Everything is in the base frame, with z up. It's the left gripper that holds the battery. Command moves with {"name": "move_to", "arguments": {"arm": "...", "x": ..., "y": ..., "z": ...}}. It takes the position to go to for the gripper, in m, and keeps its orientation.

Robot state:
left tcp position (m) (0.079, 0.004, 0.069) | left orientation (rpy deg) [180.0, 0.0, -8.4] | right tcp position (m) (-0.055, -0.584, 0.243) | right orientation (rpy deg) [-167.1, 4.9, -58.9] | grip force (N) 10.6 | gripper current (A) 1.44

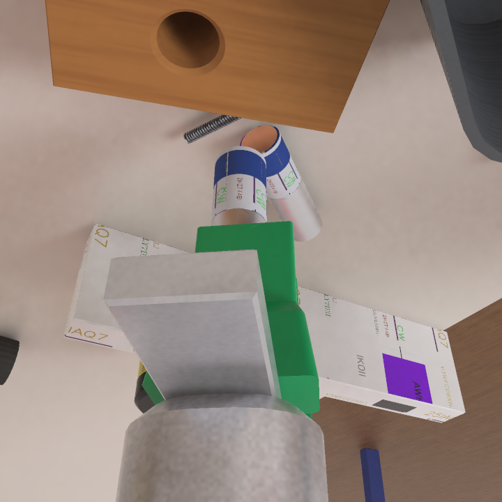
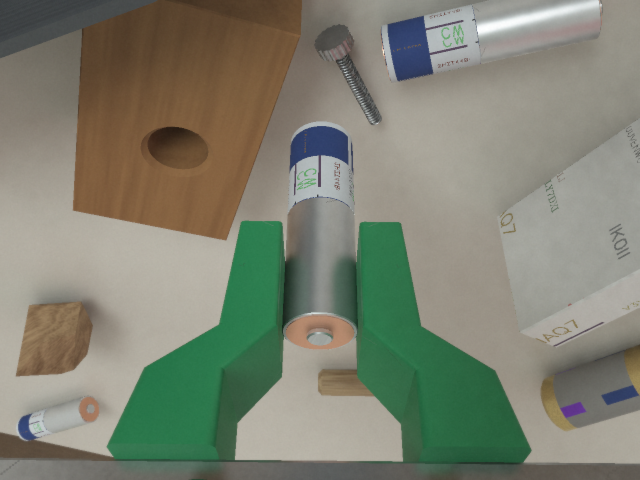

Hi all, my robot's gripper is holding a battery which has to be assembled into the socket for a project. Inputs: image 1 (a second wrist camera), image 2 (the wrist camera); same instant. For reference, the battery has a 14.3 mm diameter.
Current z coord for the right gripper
0.243 m

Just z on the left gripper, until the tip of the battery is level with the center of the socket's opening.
{"name": "move_to", "arguments": {"arm": "left", "x": 0.079, "y": 0.004, "z": 0.065}}
